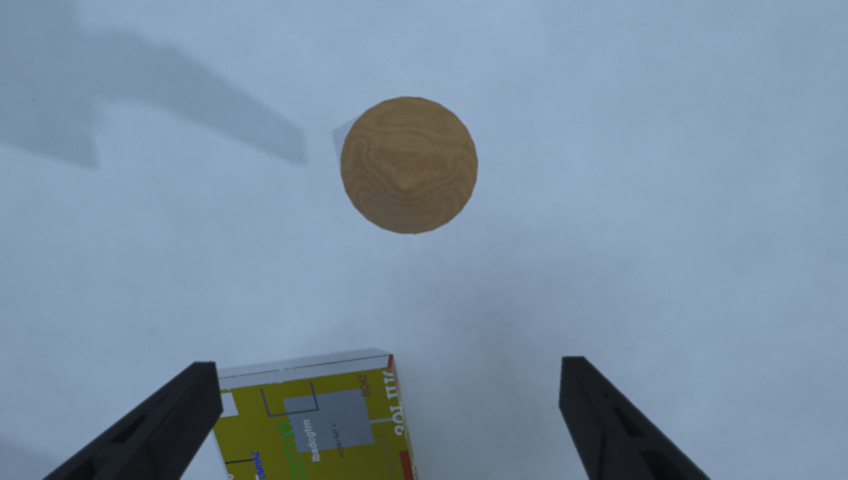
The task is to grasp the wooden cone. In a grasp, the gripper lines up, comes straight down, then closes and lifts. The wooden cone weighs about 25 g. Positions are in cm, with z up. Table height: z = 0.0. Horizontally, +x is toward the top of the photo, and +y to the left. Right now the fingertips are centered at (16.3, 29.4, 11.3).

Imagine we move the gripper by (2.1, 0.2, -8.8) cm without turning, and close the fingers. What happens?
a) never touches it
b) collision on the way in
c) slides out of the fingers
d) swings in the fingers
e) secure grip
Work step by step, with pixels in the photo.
Open fingertips: (300, 210) and (499, 206)
Their height above the table: 2.5 cm
Way in: clear.
The fingers overlap it by 1.0 cm from their tips.
They meet a corner or a slope.
That's too steep for friction to hold.
Answer: c

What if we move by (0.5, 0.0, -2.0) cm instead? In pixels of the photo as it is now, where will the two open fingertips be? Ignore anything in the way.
(248, 328) and (541, 324)

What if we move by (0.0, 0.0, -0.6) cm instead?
(230, 371) and (553, 367)

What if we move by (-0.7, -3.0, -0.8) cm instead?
(356, 393) and (670, 388)

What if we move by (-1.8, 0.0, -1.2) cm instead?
(247, 417) and (542, 413)

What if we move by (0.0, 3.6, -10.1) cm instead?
(233, 250) and (414, 247)

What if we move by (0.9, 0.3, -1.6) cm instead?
(228, 318) and (533, 314)
